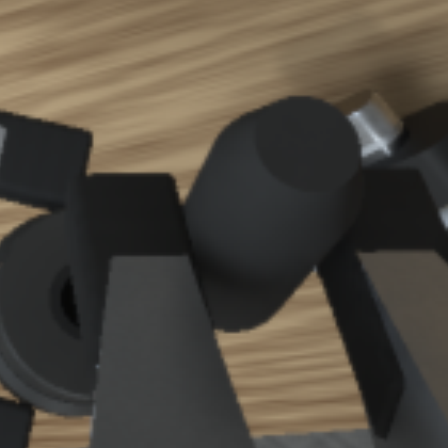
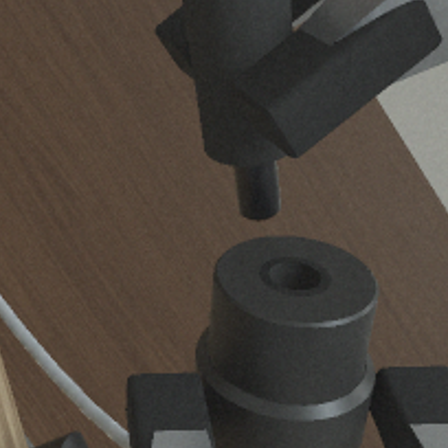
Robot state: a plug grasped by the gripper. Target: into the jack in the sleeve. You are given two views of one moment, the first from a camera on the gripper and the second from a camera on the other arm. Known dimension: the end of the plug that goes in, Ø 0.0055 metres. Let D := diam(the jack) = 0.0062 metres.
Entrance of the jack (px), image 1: x=90, y=299
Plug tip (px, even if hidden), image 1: x=201, y=302
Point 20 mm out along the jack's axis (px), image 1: x=116, y=280
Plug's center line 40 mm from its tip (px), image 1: x=303, y=149
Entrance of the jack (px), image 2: x=295, y=276
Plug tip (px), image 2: x=260, y=212
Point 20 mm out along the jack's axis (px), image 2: x=315, y=129
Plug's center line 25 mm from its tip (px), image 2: x=240, y=38
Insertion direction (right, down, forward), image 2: [0.03, 0.86, 0.51]
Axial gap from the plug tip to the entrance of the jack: 3 mm
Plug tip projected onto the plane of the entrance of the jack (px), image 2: x=258, y=231
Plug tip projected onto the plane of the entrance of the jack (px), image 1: x=196, y=304
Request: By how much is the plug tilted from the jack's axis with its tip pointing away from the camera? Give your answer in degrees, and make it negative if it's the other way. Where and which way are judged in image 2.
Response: 5
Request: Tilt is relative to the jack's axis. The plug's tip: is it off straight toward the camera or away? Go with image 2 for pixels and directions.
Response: Away, by 5°.
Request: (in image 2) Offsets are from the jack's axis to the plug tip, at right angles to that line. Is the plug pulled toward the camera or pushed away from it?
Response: pushed
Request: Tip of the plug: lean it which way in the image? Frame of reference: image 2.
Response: Left
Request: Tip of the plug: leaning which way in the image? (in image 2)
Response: Right
